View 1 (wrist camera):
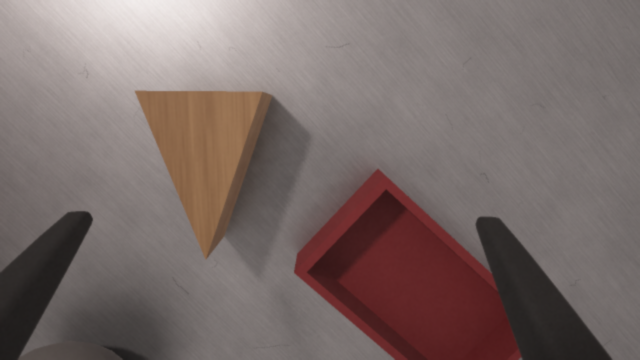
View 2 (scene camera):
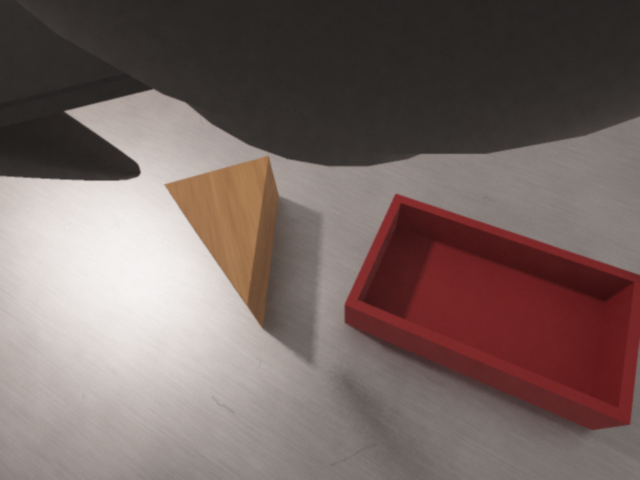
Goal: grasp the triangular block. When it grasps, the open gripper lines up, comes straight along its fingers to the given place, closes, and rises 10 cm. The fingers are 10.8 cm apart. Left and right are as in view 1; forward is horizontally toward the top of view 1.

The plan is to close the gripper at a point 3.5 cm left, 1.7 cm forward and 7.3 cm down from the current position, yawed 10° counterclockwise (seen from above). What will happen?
It's held firmly, and lifts cleanly.
